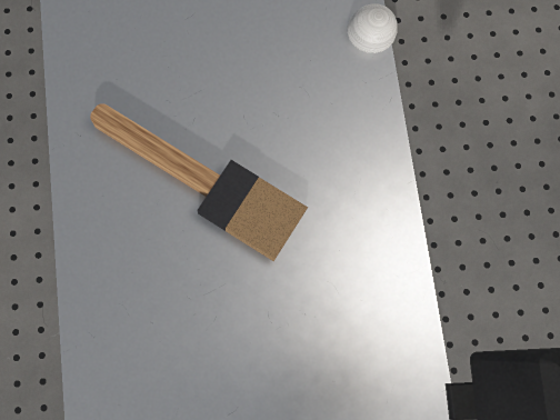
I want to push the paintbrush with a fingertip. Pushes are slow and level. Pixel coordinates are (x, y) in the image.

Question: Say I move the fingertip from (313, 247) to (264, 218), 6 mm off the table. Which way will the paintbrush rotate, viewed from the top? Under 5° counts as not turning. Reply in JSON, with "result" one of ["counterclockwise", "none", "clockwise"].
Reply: {"result": "none"}

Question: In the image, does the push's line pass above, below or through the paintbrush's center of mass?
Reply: Through it

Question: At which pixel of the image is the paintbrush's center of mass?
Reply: (212, 185)

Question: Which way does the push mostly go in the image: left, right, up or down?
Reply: left
